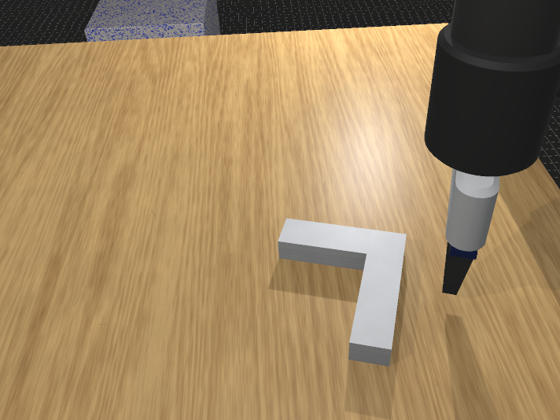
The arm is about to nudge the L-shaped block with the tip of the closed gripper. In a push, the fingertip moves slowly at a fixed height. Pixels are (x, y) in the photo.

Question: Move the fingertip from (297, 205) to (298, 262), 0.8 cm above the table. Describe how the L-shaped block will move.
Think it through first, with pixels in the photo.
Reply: In the photo, it goes mostly down.
The center of mass is at (357, 272).
The push's line passes left of the center of mass.
Pushing down, left of the center of mass, turns it counterclockwise.
Answer: It slides, and turns counterclockwise by about 30° (seen from above).
